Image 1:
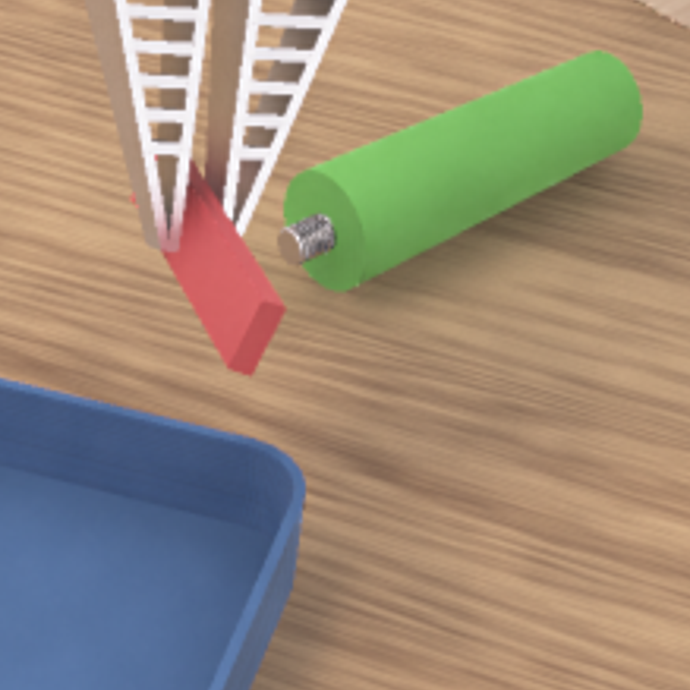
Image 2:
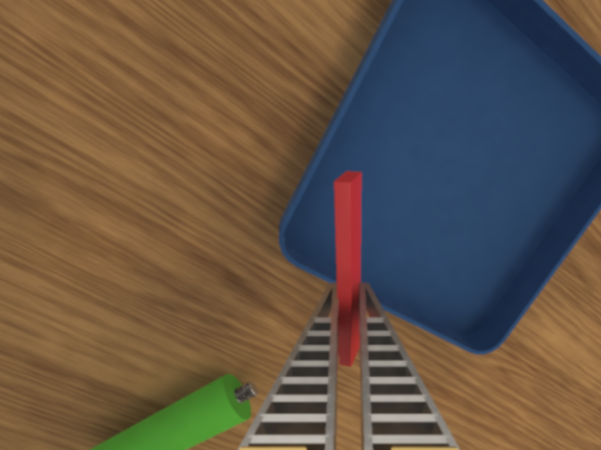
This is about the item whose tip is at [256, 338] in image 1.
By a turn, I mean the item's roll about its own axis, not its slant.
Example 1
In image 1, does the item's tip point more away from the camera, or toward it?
Toward
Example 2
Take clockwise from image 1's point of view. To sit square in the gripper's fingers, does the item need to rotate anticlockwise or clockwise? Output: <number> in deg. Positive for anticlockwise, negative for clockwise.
16
